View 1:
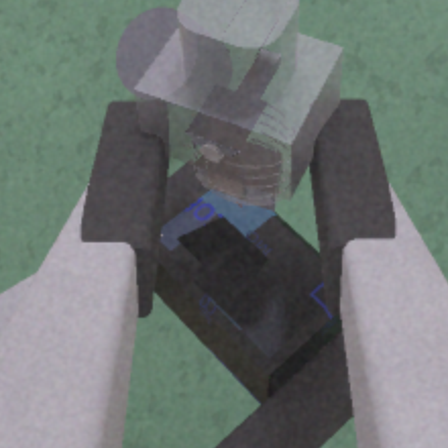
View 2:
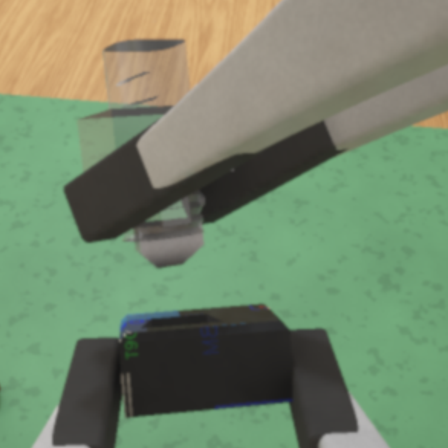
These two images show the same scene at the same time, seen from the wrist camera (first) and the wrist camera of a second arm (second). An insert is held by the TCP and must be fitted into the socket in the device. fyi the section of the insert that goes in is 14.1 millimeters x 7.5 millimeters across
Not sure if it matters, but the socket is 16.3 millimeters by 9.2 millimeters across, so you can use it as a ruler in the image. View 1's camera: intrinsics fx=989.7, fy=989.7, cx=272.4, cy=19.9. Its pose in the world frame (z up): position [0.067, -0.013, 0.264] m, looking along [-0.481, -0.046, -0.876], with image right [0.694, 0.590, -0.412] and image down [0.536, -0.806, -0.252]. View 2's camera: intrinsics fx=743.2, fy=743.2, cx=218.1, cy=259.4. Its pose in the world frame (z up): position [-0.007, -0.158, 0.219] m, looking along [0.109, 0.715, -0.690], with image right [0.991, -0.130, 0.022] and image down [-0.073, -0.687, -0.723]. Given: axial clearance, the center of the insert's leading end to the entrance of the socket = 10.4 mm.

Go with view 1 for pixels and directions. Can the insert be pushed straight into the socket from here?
Not yet. Twist the insert 22° clockwise, as seen from its back end. Move the insert 3.4 mm left and 5.3 mm toward the camera. Then slide it straight in.
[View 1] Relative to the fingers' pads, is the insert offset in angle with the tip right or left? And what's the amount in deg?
Right, 1°
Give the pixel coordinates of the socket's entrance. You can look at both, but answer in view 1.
[226, 252]
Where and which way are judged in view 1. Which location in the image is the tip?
[245, 193]
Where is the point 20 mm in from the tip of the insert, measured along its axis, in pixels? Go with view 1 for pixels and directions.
[242, 118]
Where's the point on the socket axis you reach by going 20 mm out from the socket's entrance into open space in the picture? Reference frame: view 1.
[224, 187]
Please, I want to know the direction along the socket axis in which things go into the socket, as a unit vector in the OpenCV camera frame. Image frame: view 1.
[-0.02, 0.68, 0.73]
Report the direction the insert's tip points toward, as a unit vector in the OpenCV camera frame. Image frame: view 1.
[0.00, 0.70, 0.71]
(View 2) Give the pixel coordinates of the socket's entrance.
[180, 320]
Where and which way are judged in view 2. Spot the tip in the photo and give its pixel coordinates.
[167, 266]
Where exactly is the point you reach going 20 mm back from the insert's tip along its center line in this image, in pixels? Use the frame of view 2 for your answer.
[157, 168]
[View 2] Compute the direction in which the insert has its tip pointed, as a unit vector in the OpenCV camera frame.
[0.10, 0.99, 0.13]
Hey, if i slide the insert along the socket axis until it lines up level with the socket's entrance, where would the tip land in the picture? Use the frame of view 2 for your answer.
[170, 315]
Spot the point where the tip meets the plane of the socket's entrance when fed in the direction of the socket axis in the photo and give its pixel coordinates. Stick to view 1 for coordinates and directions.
[245, 226]
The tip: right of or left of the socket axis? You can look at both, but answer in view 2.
Left
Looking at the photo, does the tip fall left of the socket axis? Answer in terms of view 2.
Yes
